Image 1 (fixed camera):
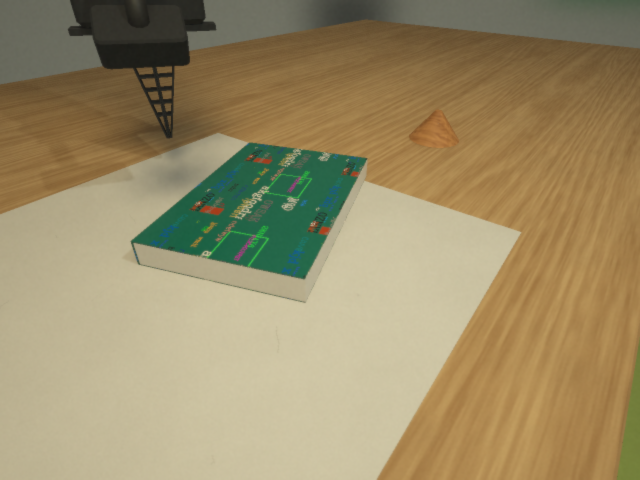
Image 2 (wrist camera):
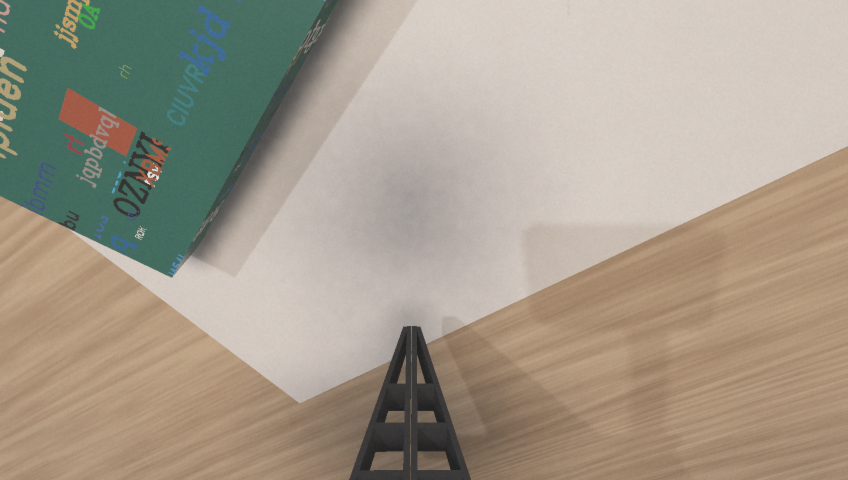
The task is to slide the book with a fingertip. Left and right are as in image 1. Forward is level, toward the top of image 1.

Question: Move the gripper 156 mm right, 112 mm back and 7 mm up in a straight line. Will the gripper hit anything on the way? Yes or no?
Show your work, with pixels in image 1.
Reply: Path of the gripper's tip: (169, 136) to (315, 180)
Height above the table: 31 mm to 38 mm
Nothing is in the way.
Answer: No
